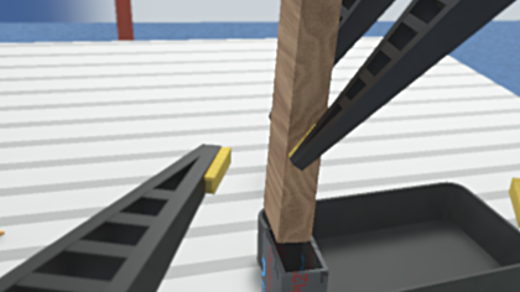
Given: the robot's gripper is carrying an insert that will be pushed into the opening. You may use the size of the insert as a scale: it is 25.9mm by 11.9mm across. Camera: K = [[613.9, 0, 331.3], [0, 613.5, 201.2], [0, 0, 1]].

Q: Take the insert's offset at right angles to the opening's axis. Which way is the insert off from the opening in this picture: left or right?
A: left

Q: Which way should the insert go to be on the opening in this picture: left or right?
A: right

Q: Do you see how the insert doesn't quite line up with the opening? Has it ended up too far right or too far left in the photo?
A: It's ended up too far left.

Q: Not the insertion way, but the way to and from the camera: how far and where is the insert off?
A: 11.4 mm too far from the camera

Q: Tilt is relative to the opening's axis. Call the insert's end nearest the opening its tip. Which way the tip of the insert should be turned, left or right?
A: It should be turned to the right.

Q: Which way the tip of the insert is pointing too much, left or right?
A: It points too much to the left.

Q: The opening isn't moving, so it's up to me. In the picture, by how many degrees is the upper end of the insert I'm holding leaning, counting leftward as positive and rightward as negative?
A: -3°
